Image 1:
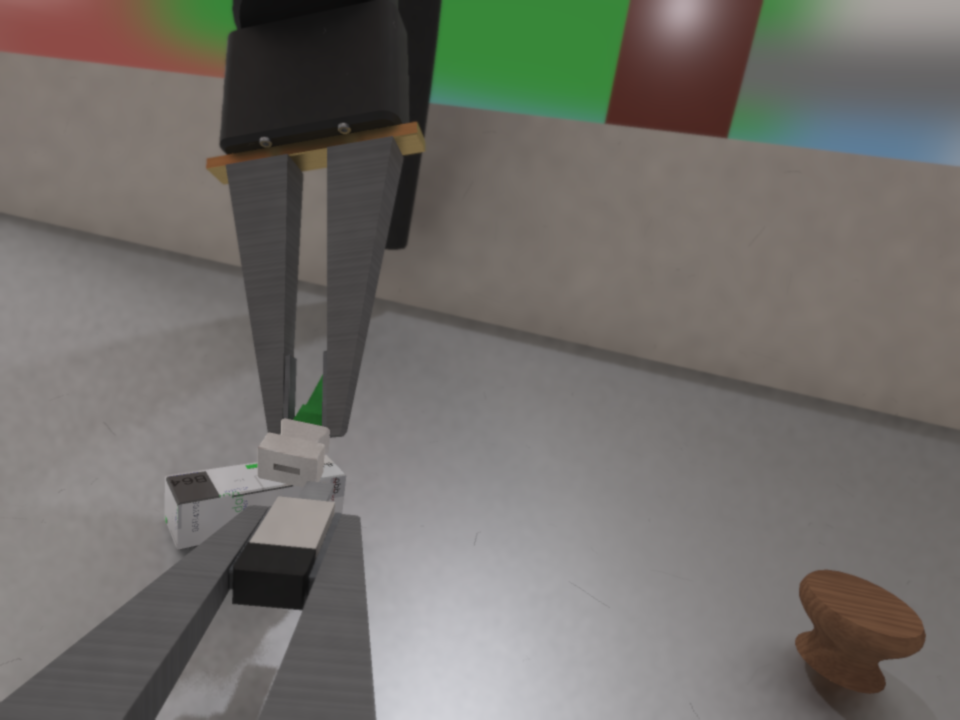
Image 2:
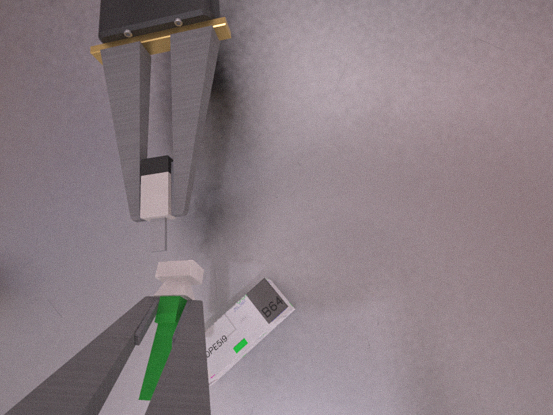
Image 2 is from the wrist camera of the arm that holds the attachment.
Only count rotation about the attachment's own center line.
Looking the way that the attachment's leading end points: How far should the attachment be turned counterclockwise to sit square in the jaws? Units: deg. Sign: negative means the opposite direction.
-20.6

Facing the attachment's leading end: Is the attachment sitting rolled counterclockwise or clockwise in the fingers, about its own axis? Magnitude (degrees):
clockwise, 20.6°

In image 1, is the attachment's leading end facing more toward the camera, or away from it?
toward
